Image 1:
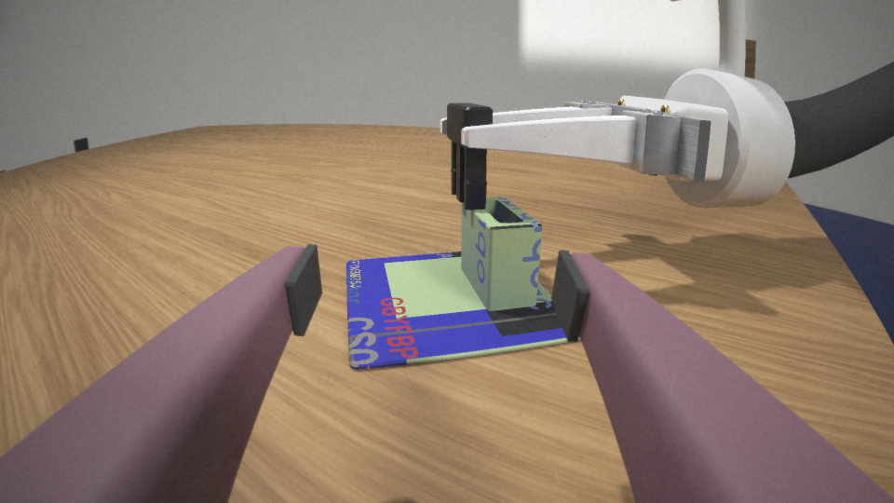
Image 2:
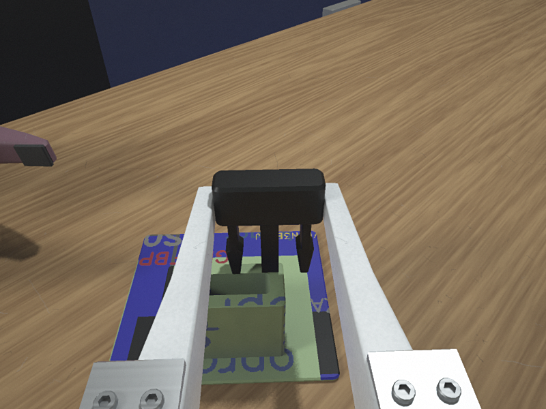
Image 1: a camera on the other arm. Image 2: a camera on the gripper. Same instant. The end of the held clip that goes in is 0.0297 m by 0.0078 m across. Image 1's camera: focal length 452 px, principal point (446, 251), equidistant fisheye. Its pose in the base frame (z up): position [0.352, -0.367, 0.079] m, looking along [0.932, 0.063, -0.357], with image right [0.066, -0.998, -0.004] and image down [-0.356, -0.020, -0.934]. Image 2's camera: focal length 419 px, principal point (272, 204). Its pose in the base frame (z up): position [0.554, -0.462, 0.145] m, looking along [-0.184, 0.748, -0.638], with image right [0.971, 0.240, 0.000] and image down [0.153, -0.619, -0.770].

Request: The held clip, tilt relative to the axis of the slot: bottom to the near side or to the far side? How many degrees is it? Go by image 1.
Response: 0°
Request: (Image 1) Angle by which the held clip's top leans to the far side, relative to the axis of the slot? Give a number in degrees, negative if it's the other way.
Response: 0
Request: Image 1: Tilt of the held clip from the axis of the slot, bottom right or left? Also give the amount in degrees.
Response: 0°
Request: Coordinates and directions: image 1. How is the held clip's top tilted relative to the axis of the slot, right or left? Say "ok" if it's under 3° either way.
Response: ok
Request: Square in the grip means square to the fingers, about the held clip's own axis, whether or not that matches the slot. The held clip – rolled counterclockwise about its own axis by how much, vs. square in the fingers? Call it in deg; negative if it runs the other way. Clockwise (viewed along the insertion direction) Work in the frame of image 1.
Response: -1
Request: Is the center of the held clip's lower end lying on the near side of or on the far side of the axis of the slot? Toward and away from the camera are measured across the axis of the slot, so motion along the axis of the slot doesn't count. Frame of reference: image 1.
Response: far side
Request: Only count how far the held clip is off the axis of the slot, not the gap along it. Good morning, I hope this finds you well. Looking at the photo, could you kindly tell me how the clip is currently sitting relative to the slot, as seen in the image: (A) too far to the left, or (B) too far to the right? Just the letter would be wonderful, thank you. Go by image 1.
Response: A
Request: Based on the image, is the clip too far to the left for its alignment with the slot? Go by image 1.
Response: Yes
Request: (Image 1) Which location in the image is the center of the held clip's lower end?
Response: (467, 200)
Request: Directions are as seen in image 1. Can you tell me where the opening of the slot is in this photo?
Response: (498, 210)
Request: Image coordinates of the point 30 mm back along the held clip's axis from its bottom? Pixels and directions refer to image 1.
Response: (468, 126)
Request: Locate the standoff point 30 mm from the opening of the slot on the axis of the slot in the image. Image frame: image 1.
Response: (500, 130)
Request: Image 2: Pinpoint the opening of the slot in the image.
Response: (224, 284)
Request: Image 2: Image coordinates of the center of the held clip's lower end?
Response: (270, 265)
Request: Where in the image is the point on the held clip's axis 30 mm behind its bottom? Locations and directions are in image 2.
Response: (268, 199)
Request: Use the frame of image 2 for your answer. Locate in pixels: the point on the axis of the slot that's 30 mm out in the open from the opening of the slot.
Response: (217, 218)
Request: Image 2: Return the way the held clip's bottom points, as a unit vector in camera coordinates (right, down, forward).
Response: [0.01, 0.77, 0.64]
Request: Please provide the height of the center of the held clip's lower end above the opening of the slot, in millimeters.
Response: 0.3 mm
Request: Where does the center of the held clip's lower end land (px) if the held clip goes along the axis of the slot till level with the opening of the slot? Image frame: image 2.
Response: (270, 265)
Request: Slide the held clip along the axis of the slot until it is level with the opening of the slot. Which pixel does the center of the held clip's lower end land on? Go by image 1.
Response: (467, 201)
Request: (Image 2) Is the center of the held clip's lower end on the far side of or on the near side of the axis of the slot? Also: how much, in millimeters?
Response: far side, 7.1 mm
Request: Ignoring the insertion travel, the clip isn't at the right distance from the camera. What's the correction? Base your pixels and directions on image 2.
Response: Bring it closer to the camera.
